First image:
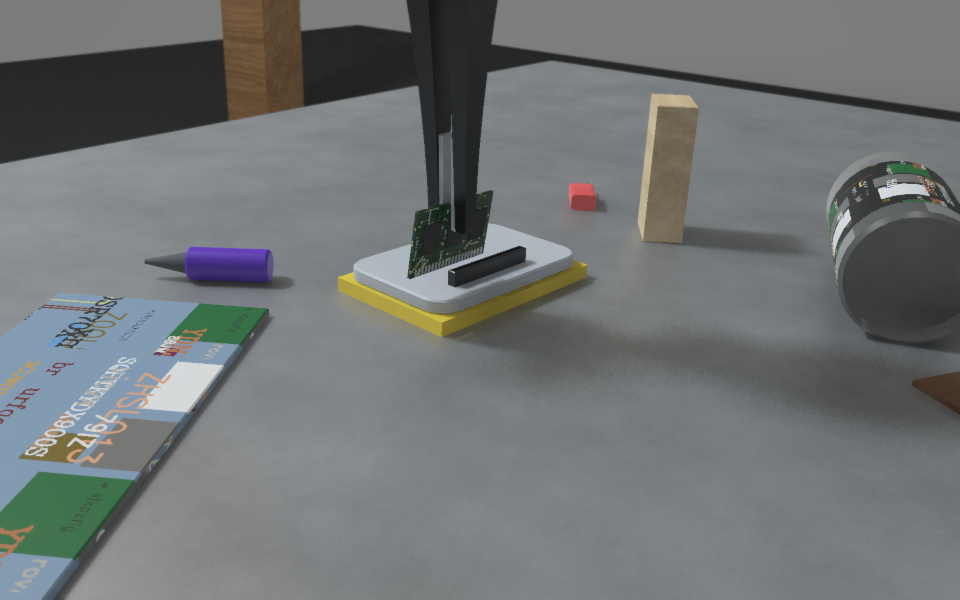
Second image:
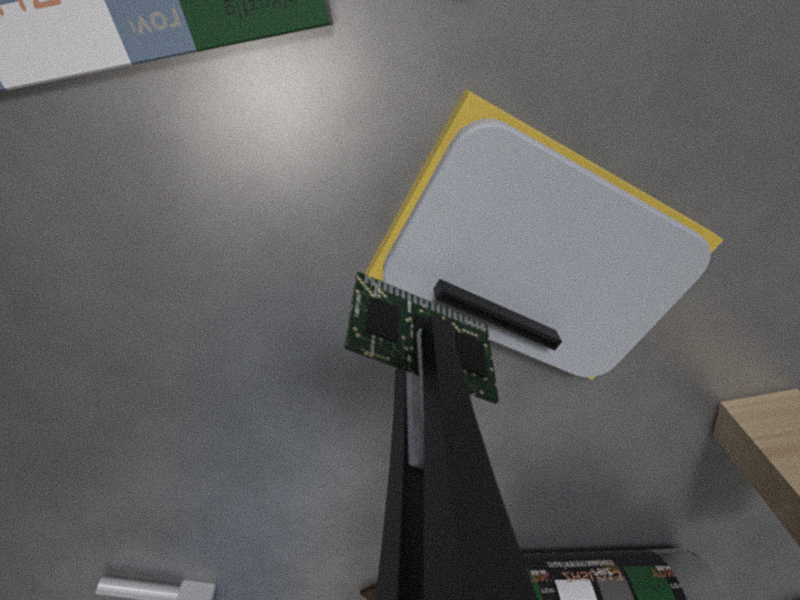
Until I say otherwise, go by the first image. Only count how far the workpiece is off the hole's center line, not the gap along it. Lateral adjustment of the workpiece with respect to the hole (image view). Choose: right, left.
Right
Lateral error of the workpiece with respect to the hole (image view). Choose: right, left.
Left
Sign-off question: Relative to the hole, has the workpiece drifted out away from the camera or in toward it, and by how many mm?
In toward the camera, 22.1 mm
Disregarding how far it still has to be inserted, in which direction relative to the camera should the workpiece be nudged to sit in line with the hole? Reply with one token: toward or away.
away
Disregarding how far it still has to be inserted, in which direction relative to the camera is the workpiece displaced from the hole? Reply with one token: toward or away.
toward
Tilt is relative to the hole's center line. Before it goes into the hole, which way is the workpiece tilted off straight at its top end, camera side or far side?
Camera side
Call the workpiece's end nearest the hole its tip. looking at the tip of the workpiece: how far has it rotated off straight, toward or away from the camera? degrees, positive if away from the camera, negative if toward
+6°
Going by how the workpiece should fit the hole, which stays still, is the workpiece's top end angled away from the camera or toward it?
The top end is angled 6 degrees toward the camera.
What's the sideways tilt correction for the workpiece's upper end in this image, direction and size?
Left, 6°
